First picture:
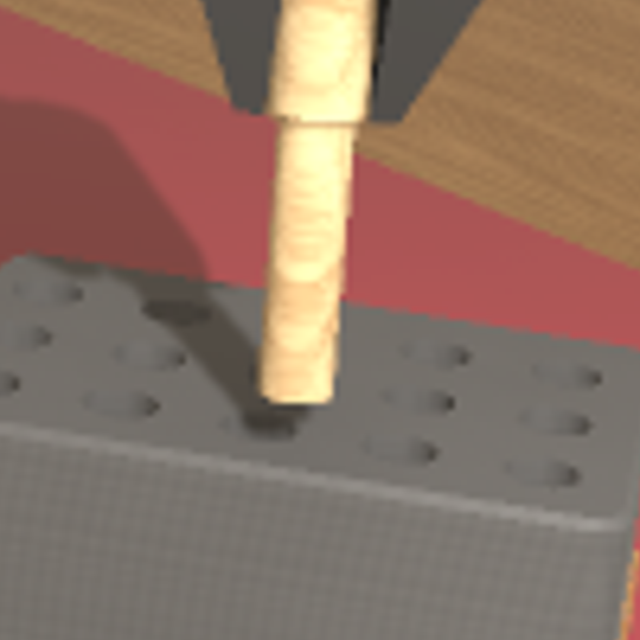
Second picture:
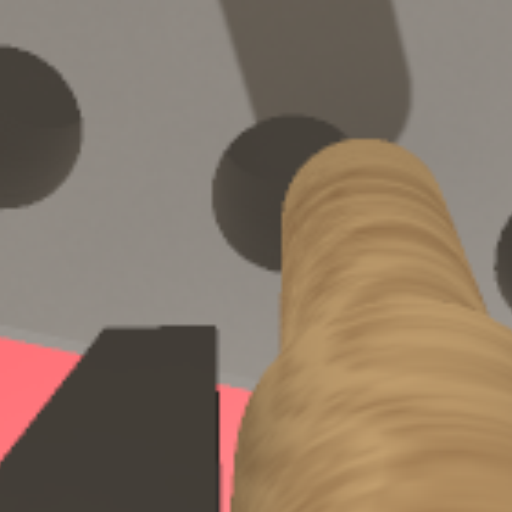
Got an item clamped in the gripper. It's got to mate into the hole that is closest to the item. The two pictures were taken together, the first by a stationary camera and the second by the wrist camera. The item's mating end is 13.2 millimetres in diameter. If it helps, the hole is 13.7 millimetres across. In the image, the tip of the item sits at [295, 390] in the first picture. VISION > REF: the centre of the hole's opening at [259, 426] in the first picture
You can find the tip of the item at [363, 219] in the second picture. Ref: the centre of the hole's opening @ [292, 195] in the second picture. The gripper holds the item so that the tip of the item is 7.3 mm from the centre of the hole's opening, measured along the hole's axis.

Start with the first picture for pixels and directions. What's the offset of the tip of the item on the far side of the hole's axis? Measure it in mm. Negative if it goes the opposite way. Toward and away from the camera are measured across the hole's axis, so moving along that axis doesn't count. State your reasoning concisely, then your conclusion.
The first picture: leading end at [295, 390], hole at [259, 426]
The second picture: leading end at [363, 219], hole at [292, 195]
Let g be the gap along the axis, d the offset away from the first picture's camera, and s the offset to the right in the first picture
s ≈ 5.5 mm
In the first picture it looks 6.9 mm out along the axis: 0.93 g + 0.37 d = 6.9
In the second picture it looks 2.8 mm out along the axis: 0.23 g - 0.94 d + 0.26 s = 2.8
Solving: g = 7.3 mm, d = 0.3 mm
So: 0.3
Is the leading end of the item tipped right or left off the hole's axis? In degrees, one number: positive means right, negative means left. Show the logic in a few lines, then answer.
Leading end at [295, 390]
50 mm back along its center line: [316, 117]
If it were straight, that would be at [326, 118]
The difference has a component of 10.1 px left
At about 5.83 px/mm, that's 10.1 / 5.83 = 1.7 mm
Its tail end leans asin(1.7 / 50) = 2° that way, so its leading end points right
So: 2
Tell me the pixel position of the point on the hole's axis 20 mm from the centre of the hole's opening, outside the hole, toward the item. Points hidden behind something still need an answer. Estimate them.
[271, 319]
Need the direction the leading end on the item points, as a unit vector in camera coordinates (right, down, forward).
[-0.08, 0.96, 0.26]
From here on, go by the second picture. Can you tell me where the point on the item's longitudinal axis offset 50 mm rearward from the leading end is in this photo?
[404, 449]
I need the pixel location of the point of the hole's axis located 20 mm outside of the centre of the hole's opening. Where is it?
[302, 257]
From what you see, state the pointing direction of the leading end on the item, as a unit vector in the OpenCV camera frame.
[0.00, -0.35, 0.94]
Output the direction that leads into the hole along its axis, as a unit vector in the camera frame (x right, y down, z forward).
[-0.04, -0.34, 0.94]
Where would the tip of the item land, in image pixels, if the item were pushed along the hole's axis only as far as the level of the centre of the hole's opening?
[357, 198]
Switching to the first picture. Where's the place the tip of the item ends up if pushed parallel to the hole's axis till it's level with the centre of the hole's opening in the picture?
[290, 429]
